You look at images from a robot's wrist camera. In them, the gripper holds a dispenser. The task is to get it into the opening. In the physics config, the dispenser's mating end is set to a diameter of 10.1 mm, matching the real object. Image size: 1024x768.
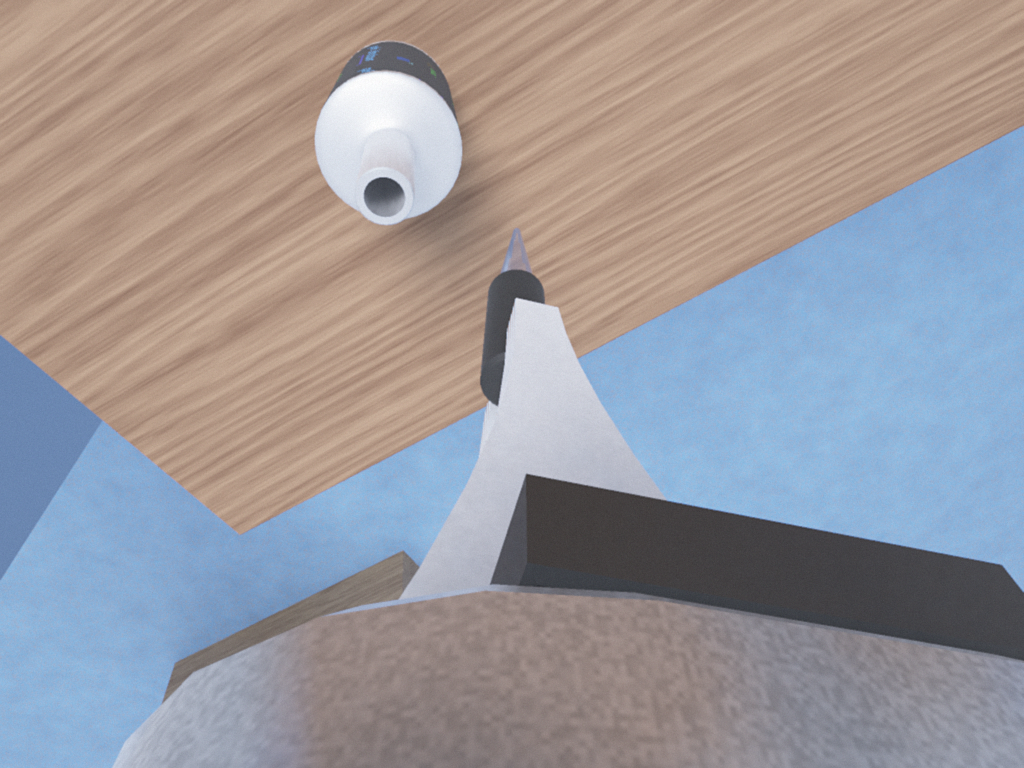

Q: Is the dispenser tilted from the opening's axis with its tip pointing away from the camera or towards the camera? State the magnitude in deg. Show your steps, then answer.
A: If it were straight, the dispenser would be seen about 22° from end-on
It's seen about 20° from end-on
Its tail end leans 22 - 20 = 2° towards the camera, so its tip points away from the camera
Answer: 2° away
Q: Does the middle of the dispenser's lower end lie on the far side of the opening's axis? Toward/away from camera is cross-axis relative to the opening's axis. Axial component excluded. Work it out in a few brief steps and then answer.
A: Tip at (516, 231), opening at (384, 197)
Gap along the axis ≈ 0.3 mm
Pushed straight in, it lands at (516, 231)
Its miss has a component of 49.0 px away from the camera
Scale that way ≈ 3.44 px/mm
Offset = 49.0 / 3.44 = 14.2 mm
Answer: yes
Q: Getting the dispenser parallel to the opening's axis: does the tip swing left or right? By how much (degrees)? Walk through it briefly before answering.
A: Tip at (516, 231)
30 mm back along its center line: (516, 272)
If it were straight, that would be at (531, 275)
The difference has a component of 15.1 px left
At about 3.96 px/mm, that's 15.1 / 3.96 = 3.8 mm
Its tail end leans asin(3.8 / 30) = 7° that way, so its tip points right
Answer: 7° left
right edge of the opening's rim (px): (405, 195)
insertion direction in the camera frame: [-0.13, -0.54, 0.83]
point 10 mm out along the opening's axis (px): (383, 209)
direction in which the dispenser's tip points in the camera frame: [0.00, -0.53, 0.85]
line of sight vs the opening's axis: 19°
